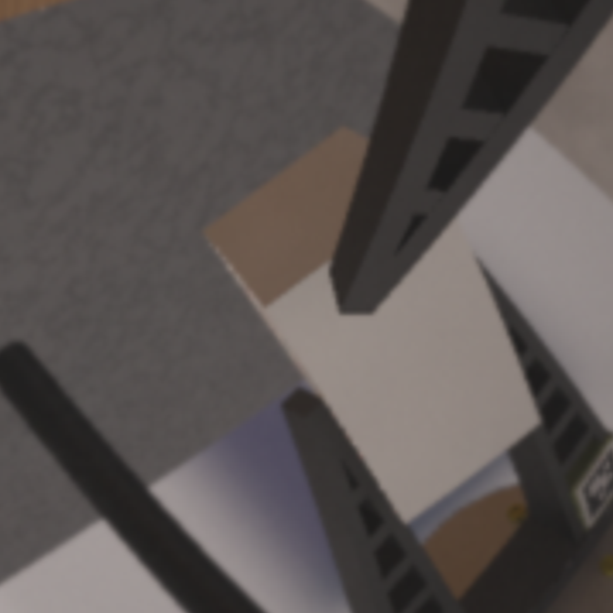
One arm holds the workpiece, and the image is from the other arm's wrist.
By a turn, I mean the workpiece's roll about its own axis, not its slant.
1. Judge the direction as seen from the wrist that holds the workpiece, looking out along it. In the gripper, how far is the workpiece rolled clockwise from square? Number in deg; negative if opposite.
-17

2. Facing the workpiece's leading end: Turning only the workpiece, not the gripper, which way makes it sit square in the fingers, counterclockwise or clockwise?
counterclockwise

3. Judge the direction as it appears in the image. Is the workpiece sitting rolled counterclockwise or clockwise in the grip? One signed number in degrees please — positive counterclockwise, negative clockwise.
-17

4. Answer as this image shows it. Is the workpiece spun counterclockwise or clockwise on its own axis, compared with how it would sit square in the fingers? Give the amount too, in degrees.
17 deg clockwise
